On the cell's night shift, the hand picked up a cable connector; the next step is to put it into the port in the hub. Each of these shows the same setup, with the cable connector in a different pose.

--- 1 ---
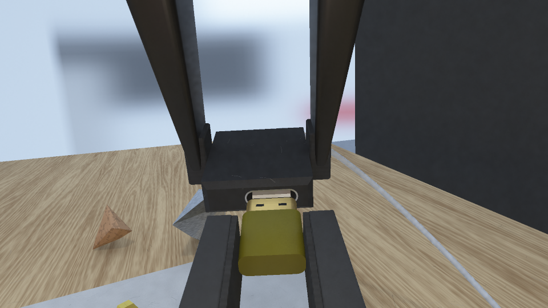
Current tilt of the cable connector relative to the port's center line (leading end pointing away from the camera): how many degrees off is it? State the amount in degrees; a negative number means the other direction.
0.0
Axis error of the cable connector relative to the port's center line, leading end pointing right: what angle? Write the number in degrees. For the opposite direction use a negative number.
0.0
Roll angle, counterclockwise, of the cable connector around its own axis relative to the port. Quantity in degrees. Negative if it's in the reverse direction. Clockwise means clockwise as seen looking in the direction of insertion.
0.0
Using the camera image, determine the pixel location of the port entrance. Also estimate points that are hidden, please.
(271,197)
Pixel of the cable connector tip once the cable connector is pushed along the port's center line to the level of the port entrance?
(271,197)
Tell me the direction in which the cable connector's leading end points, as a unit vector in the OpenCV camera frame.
[-0.01, -0.46, 0.89]

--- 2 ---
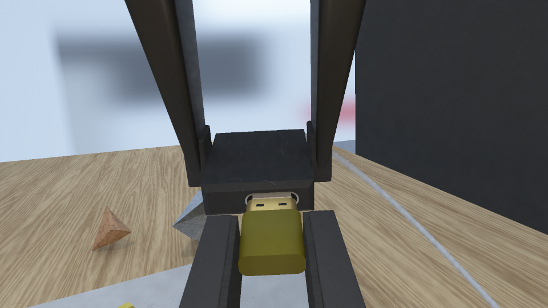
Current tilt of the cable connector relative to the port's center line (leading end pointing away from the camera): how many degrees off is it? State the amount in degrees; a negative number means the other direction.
0.0
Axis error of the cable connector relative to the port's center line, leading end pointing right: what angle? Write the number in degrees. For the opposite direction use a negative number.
0.0
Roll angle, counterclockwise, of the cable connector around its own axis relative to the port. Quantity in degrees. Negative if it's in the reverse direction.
0.0
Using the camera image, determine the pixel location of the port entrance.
(271,200)
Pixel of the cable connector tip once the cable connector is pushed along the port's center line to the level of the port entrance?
(271,200)
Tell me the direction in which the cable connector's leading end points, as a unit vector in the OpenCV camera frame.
[-0.01, -0.46, 0.89]

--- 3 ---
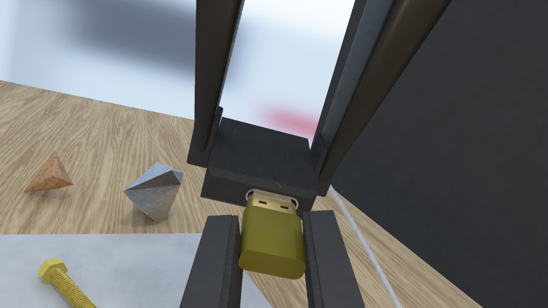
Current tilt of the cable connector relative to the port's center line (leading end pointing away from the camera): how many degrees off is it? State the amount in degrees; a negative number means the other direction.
0.5
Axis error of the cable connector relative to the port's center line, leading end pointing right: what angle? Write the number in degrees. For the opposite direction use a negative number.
-0.4
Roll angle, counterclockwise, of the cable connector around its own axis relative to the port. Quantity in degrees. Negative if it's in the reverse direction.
0.0
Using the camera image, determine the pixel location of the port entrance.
(272,200)
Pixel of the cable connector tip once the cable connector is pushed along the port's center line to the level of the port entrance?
(271,200)
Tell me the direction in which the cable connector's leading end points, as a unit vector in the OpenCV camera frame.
[-0.01, -0.46, 0.89]

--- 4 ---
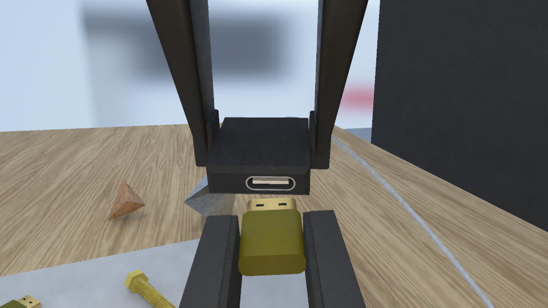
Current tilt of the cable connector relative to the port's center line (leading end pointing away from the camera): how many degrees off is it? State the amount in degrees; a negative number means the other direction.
2.9
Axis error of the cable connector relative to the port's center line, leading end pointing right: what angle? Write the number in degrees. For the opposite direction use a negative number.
-3.6
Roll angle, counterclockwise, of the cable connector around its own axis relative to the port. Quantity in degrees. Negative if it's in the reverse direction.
1.7
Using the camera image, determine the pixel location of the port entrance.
(270,183)
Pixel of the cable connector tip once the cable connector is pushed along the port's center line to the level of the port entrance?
(273,181)
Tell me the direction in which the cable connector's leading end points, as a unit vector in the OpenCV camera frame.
[-0.01, -0.46, 0.89]

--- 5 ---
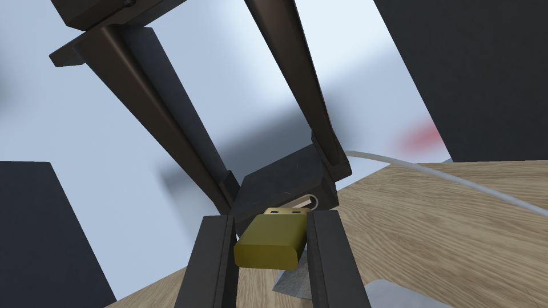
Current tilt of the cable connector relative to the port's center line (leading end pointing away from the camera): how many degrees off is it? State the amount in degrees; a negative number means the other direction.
2.0
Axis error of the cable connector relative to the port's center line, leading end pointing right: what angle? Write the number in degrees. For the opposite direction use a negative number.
11.1
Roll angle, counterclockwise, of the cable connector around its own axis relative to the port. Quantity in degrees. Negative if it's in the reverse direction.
-21.6
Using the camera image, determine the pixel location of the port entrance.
(293,209)
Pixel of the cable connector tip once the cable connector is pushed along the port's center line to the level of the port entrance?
(289,208)
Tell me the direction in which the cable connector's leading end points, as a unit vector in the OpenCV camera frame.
[0.26, -0.26, 0.93]

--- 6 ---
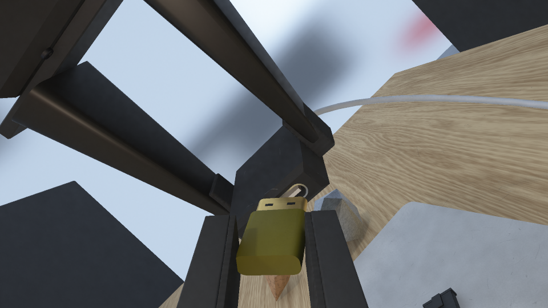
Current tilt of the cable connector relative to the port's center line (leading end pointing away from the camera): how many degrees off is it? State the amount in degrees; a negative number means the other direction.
-0.8
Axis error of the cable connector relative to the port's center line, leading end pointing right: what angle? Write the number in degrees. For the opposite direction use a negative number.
10.4
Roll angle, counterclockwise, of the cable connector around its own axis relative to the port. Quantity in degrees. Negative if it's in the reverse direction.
-36.1
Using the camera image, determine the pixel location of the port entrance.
(286,202)
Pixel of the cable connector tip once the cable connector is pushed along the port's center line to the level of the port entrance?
(282,200)
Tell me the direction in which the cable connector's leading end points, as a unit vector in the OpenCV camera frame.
[0.17, -0.48, 0.86]

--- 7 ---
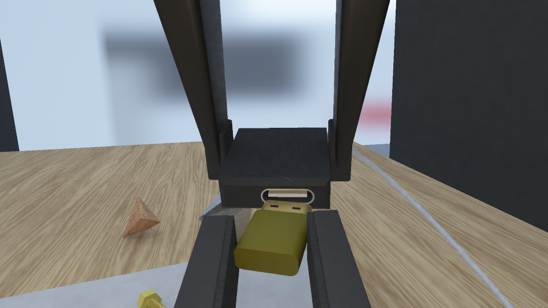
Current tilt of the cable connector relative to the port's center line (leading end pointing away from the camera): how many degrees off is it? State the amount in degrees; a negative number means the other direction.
3.1
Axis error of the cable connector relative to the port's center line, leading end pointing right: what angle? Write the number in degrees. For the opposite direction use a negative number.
9.4
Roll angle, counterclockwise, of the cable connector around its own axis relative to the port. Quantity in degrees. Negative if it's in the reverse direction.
0.0
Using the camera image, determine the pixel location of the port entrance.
(287,196)
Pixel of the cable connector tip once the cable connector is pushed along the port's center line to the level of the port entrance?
(288,201)
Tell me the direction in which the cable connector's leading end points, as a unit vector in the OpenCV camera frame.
[0.25, -0.39, 0.89]

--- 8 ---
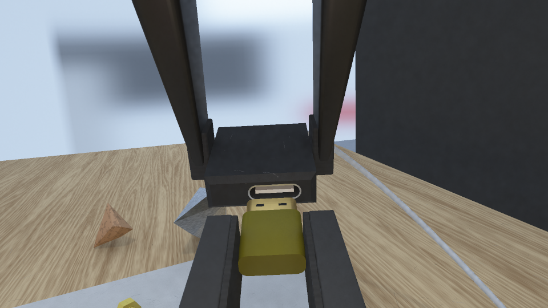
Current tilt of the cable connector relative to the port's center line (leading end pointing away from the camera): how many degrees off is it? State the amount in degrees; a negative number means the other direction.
0.0
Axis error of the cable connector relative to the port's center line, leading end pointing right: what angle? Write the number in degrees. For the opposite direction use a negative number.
0.0
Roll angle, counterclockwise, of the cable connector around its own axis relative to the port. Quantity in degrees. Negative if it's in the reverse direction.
0.0
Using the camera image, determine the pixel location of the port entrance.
(274,192)
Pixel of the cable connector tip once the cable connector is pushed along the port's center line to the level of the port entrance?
(271,196)
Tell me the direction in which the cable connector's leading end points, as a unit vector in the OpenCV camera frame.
[-0.01, -0.46, 0.89]
